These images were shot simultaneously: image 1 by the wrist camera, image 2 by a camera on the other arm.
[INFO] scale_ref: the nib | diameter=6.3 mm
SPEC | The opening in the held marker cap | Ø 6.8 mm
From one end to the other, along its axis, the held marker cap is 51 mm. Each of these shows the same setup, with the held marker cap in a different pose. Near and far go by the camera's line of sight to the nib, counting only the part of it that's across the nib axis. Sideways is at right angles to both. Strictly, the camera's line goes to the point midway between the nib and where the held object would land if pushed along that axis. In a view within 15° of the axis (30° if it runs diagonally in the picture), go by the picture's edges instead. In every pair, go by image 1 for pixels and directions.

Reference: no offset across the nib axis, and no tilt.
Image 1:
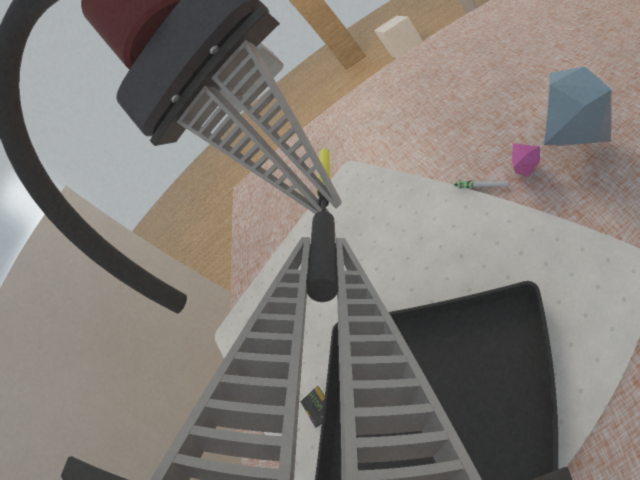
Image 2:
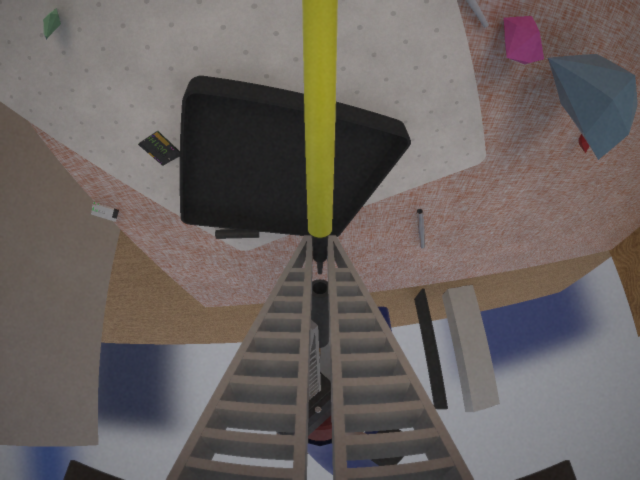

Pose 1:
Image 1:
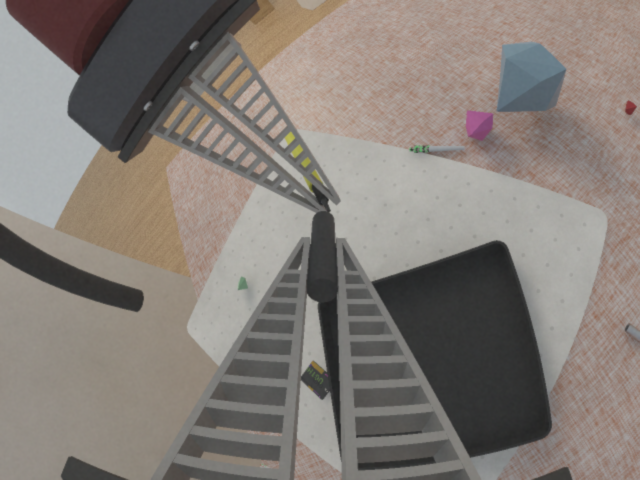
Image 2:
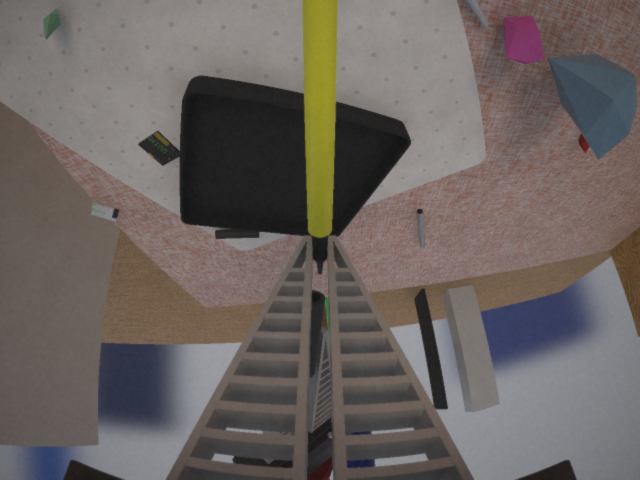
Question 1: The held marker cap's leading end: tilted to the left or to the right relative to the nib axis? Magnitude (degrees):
11 degrees right
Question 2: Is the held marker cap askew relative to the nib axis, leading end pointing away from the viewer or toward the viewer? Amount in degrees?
15 degrees away
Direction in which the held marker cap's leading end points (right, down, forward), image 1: [0.02, -0.52, 0.86]

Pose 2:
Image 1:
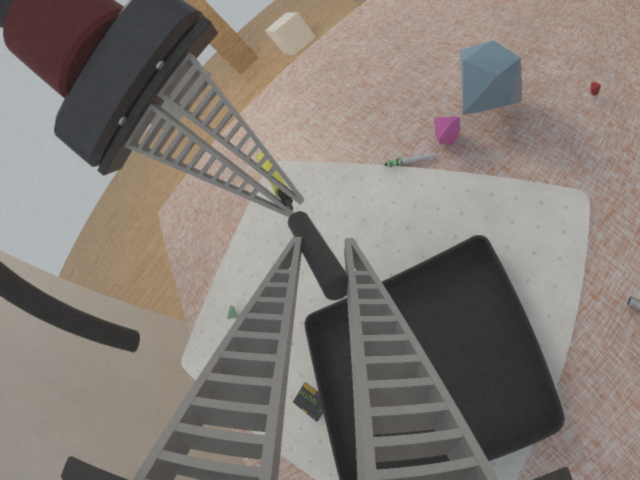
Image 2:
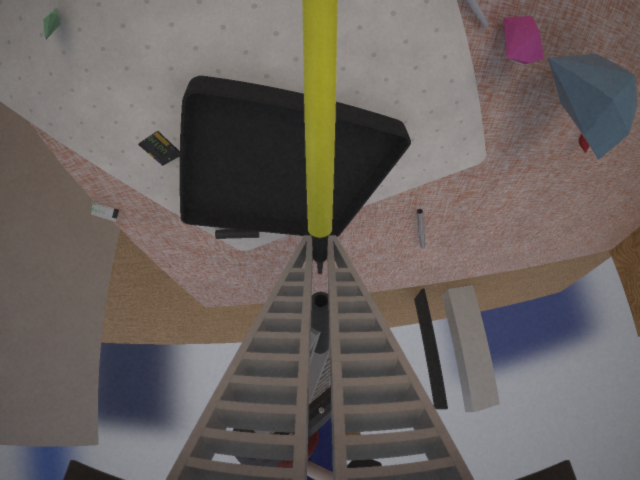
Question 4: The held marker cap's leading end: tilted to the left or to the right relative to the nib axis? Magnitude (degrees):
0 degrees
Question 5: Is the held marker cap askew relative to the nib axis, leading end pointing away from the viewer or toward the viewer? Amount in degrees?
2 degrees toward
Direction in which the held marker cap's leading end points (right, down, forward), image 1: [-0.32, -0.50, 0.80]

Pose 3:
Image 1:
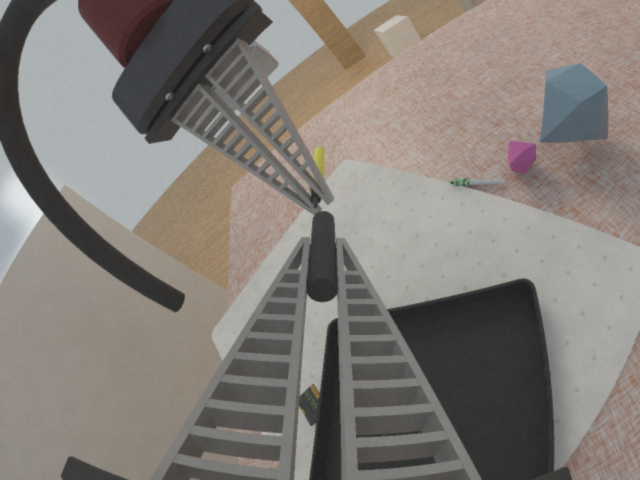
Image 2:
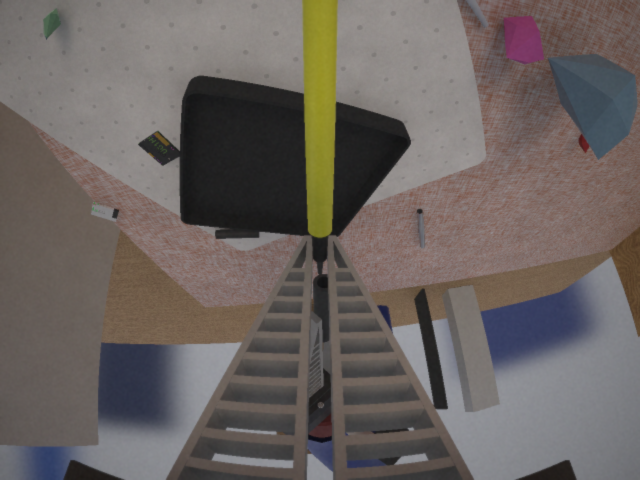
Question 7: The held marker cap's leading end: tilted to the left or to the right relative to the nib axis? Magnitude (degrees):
0 degrees
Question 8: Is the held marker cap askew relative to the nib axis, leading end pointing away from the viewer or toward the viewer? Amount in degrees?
0 degrees
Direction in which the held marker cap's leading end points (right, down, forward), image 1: [0.02, -0.52, 0.86]

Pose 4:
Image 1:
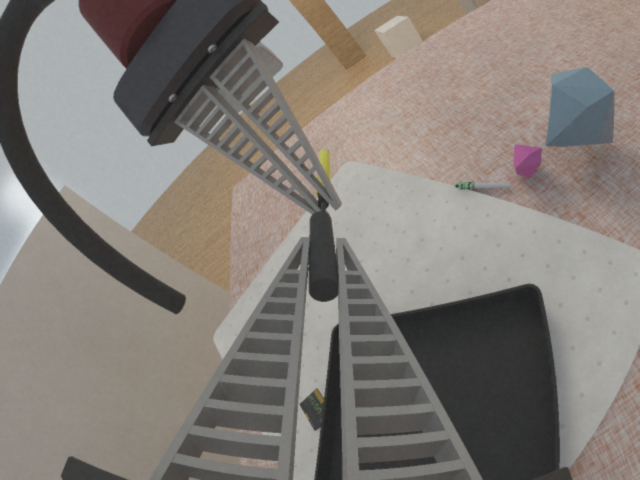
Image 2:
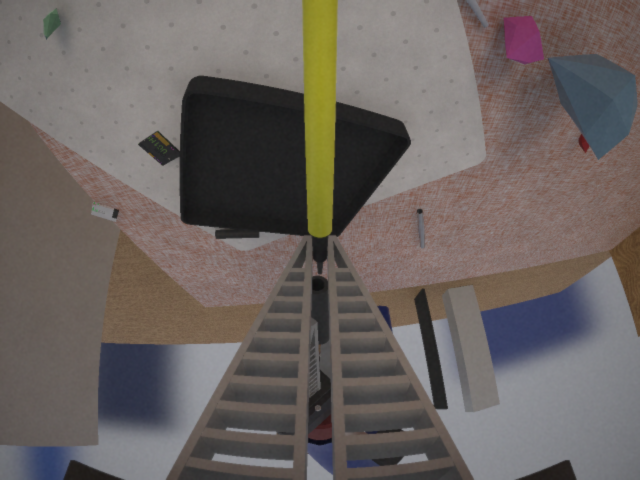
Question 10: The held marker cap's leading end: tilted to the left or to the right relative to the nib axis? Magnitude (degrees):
2 degrees left
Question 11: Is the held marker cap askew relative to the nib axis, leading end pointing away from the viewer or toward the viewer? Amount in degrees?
0 degrees
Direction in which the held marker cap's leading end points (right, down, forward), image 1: [-0.02, -0.51, 0.86]
